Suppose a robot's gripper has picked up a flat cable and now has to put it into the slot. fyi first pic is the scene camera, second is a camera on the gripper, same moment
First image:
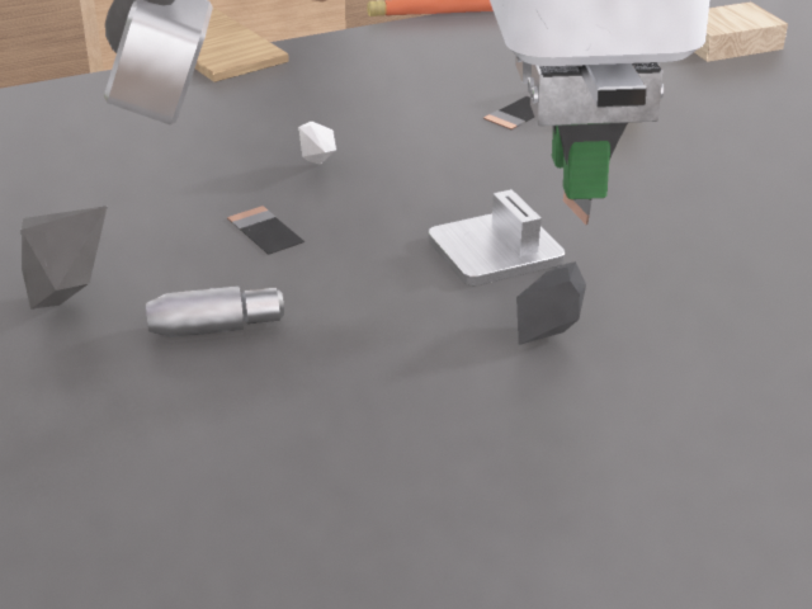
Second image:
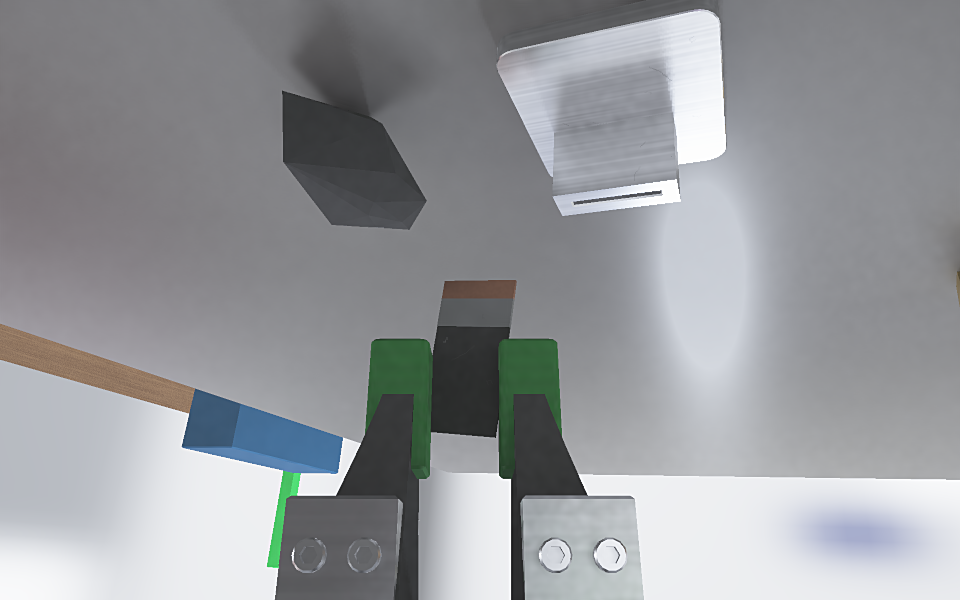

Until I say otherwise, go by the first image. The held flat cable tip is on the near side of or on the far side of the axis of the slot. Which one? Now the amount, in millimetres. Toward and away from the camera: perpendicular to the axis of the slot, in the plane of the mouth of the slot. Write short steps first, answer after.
The first image: tip at (575, 212), slot at (516, 205)
The second image: tip at (480, 281), slot at (616, 198)
Let g be the gap along the axis, d the offset away from the first image's camera, and s the offset to the right in the first image
s ≈ 20.6 mm
In the first image it looks -1.0 mm out along the axis: 0.87 g + 0.5 d - 0.01 s = -1.0
In the second image it looks -27.6 mm across the axis (right is positive): 0.93 d - 0.38 s = -27.6
Solving: g = 11.3 mm, d = -21.3 mm
=> Near side, 21.3 mm
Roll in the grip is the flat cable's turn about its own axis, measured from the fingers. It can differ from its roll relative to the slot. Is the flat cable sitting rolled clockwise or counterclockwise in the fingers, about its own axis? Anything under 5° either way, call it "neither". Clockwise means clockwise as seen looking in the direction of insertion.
Counterclockwise
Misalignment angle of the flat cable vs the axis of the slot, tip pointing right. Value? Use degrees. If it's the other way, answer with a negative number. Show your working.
Tip at (575, 212)
10 mm back along its center line: (579, 188)
If it were straight, that would be at (577, 186)
The difference has a component of 1.4 px right
At about 2.98 px/mm, that's 1.4 / 2.98 = 0.5 mm
Its back end leans asin(0.5 / 10) = 3° that way, so its tip points left
=> -3
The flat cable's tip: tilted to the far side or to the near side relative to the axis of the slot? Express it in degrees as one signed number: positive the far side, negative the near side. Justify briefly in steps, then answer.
Tip at (575, 212)
10 mm back along its center line: (579, 188)
If it were straight, that would be at (577, 186)
The difference has a component of 1.0 px to the near side
At about 1.43 px/mm, that's 1.0 / 1.43 = 0.7 mm
Its back end leans asin(0.7 / 10) = 4° that way, so its tip points to the far side
=> 4
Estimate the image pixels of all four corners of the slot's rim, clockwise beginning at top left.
(504, 195), (508, 195), (529, 215), (525, 216)
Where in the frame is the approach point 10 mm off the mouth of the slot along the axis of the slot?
(518, 181)
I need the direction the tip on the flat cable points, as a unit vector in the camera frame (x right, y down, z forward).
[-0.05, 0.78, 0.63]
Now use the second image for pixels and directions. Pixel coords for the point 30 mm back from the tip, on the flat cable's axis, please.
(457, 426)
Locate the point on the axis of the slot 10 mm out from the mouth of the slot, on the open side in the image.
(616, 246)
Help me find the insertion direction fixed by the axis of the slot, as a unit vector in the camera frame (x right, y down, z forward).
[0.07, -0.93, 0.37]
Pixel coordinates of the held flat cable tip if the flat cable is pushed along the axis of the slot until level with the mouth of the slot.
(483, 231)
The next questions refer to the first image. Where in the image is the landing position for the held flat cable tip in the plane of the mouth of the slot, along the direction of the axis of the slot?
(572, 240)
